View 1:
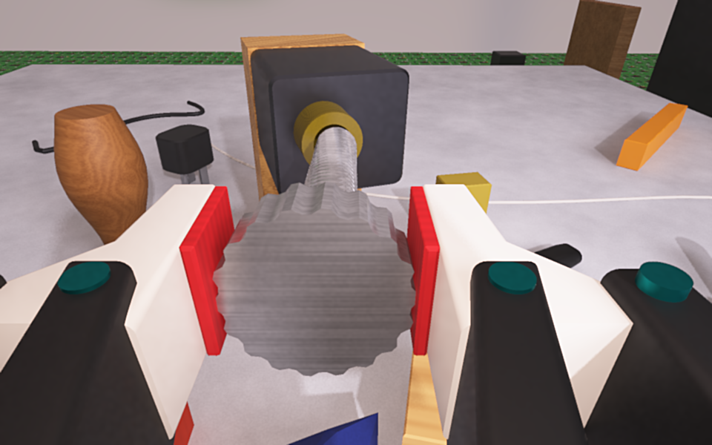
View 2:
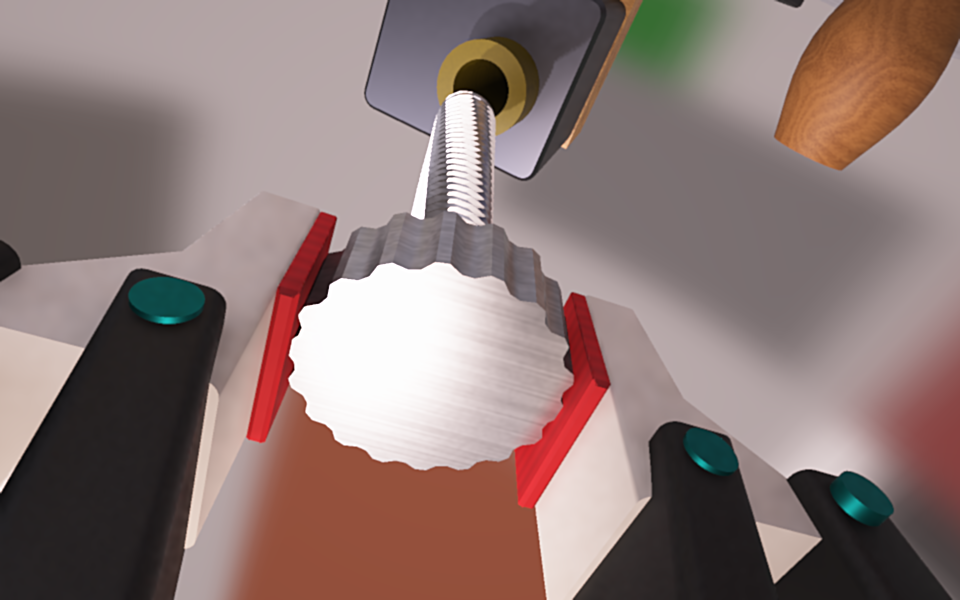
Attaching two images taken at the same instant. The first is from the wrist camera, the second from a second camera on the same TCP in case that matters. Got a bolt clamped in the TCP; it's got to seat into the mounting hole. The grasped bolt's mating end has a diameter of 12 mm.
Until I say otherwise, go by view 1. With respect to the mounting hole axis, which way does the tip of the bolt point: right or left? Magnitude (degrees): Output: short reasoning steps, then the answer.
Tip at (336, 146)
50 mm back along its center line: (326, 223)
If it were straight, that would be at (406, 234)
The difference has a component of 77.0 px left
At about 4.93 px/mm, that's 77.0 / 4.93 = 15.6 mm
Its tail end leans asin(15.6 / 50) = 18° that way, so its tip points right
Final answer: Right, 18°
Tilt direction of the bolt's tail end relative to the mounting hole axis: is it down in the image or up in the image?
Up
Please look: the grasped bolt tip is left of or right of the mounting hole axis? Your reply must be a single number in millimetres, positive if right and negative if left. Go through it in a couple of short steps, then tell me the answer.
Tip at (336, 146), mounting hole at (332, 143)
Gap along the axis ≈ 12.0 mm
Pushed straight in, it lands at (325, 133)
Its miss has a component of 6.7 px left
Scale that way ≈ 3.06 px/mm
Offset = 6.7 / 3.06 = 2.2 mm
Final answer: -2.2
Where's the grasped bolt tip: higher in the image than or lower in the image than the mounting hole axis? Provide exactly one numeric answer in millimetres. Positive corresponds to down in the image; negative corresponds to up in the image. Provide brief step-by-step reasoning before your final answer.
Tip at (336, 146), mounting hole at (332, 143)
Gap along the axis ≈ 12.0 mm
Pushed straight in, it lands at (325, 133)
Its miss has a component of 11.3 px up in the image
Scale that way ≈ 3.02 px/mm
Offset = 11.3 / 3.02 = 3.7 mm
Final answer: -3.7
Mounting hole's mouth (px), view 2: (480, 90)
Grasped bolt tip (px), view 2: (466, 120)
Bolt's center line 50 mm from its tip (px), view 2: (447, 253)
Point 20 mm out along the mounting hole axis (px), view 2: (448, 103)
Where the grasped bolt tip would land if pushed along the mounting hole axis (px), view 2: (483, 111)
